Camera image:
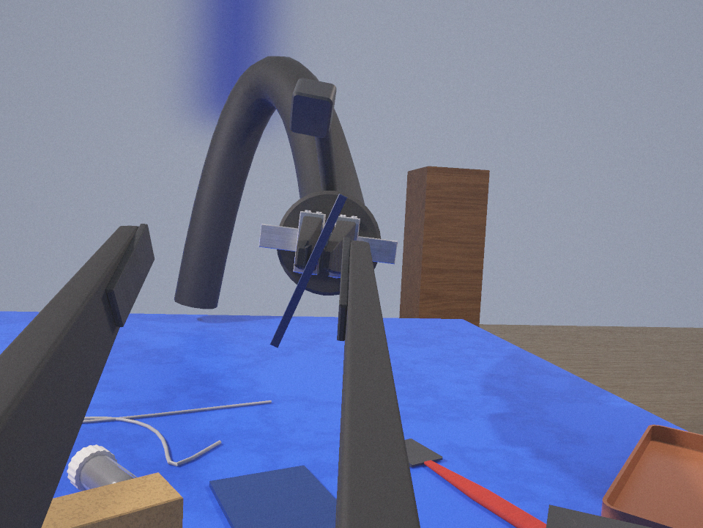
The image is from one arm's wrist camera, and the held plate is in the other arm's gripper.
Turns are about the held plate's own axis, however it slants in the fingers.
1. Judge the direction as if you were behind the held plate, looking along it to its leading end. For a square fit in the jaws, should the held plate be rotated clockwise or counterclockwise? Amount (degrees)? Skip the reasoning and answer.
18° clockwise
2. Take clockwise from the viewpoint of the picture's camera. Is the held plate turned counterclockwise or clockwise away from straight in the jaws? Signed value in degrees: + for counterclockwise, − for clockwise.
-18
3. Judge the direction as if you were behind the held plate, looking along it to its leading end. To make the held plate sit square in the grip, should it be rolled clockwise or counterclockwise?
clockwise
